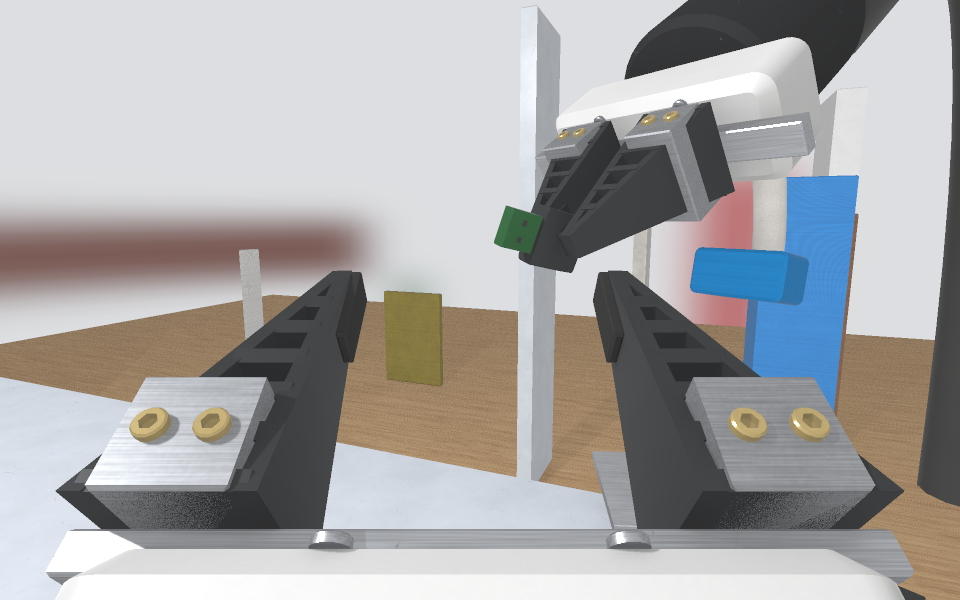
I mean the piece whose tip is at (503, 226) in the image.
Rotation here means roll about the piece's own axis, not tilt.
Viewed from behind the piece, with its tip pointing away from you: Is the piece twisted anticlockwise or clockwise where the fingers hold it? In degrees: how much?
14.4° anticlockwise

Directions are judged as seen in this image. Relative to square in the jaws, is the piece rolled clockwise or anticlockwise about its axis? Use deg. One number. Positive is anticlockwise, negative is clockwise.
-14.4

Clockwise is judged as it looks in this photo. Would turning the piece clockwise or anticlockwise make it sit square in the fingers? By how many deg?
14.4° anticlockwise
